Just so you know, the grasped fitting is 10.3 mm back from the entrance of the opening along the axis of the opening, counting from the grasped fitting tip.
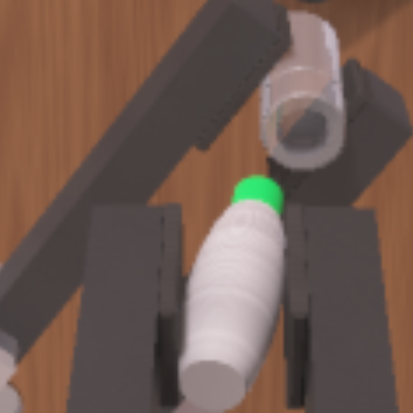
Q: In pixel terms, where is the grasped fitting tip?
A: [259, 196]

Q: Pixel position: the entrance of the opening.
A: [303, 133]

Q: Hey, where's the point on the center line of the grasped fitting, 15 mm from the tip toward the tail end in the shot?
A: [237, 285]

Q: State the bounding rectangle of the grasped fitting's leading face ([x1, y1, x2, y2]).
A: [234, 175, 283, 217]

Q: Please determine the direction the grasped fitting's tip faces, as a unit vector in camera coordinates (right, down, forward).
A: [0.14, -0.61, 0.78]

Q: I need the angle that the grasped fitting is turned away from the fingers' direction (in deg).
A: 8

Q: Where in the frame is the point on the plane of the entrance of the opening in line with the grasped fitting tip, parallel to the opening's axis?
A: [259, 151]

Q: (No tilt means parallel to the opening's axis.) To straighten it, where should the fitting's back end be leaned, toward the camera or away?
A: It should be leaned toward the camera.

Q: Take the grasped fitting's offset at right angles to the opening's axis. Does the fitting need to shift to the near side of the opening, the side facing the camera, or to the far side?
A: near

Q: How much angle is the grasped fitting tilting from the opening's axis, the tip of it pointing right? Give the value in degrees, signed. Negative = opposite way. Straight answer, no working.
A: 8

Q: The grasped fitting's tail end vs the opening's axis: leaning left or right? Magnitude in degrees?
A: 8° left
